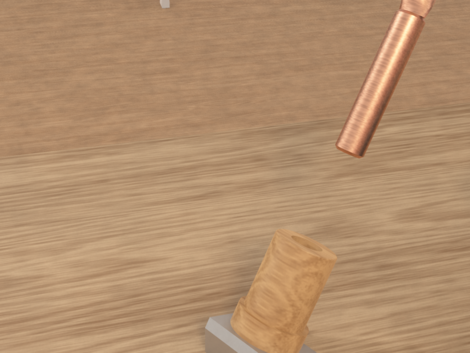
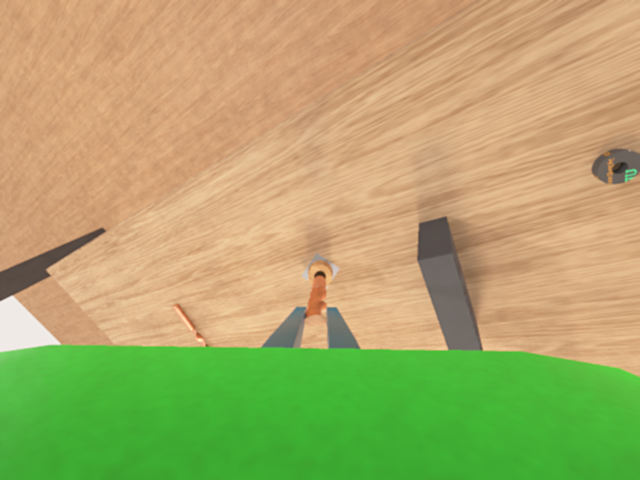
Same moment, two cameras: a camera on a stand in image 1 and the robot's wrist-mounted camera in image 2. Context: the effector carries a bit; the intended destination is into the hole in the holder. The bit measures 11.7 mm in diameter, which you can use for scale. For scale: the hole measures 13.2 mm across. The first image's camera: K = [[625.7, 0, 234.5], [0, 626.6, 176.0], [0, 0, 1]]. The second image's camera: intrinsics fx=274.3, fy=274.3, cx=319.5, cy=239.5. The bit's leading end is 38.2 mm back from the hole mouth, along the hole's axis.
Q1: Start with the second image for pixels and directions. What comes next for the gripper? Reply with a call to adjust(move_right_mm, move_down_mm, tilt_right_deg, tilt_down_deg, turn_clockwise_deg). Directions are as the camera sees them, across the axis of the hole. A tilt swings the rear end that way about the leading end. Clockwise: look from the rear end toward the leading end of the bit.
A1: adjust(0.0, 0.0, 0, 0, 0)
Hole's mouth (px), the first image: [306, 243]
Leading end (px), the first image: [348, 153]
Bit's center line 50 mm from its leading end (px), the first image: [405, 28]
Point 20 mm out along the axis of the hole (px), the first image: [328, 196]
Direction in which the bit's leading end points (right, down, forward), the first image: [-0.39, 0.91, 0.16]
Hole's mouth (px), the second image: [320, 276]
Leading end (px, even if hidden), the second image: [319, 282]
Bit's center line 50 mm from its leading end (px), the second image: [318, 292]
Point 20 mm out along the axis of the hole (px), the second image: [319, 279]
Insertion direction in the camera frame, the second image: [0.01, 0.00, 1.00]
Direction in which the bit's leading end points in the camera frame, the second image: [0.01, 0.00, 1.00]
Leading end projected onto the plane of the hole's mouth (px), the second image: [320, 276]
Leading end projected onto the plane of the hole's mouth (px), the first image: [306, 243]
